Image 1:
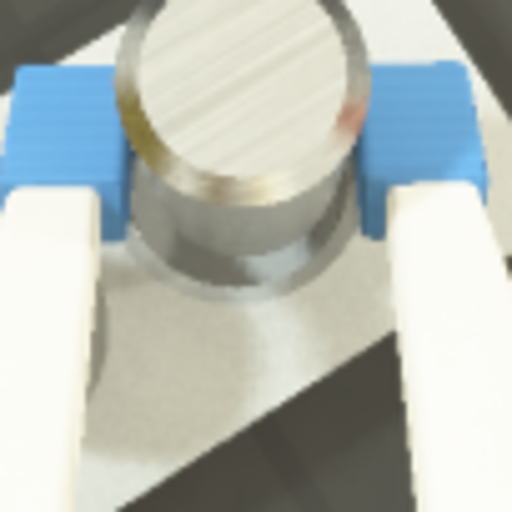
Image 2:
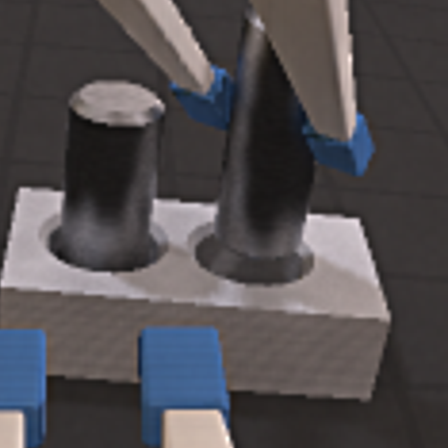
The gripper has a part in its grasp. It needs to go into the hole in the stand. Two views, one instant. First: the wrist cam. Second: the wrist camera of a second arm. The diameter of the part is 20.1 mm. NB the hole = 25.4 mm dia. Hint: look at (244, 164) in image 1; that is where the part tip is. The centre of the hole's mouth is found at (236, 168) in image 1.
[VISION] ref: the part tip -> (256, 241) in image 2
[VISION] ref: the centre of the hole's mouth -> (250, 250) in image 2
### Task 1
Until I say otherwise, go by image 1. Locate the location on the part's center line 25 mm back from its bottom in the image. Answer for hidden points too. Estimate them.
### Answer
(243, 130)
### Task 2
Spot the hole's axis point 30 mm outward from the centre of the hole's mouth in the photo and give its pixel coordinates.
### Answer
(234, 126)
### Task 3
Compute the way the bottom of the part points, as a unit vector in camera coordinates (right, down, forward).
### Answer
[-0.03, 0.24, 0.97]
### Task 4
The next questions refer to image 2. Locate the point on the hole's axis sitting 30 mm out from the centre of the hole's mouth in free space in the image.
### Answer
(271, 130)
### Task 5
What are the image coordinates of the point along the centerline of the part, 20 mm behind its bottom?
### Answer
(269, 162)
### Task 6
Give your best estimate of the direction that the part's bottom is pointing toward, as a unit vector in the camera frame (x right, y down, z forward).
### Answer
[-0.10, 0.85, 0.52]
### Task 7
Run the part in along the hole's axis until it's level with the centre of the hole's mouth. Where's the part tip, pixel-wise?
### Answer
(254, 252)
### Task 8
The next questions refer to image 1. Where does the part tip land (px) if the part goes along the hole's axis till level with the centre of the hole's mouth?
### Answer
(244, 167)
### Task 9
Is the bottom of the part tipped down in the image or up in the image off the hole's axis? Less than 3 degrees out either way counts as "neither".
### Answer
neither
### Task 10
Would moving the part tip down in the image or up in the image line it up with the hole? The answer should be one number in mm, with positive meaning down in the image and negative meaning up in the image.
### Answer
0.1
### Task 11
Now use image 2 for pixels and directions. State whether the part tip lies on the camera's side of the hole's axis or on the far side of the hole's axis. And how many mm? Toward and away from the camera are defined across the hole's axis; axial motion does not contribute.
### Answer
0.3 mm to the camera's side
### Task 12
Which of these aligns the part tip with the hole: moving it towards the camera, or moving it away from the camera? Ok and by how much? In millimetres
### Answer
0.3 mm away
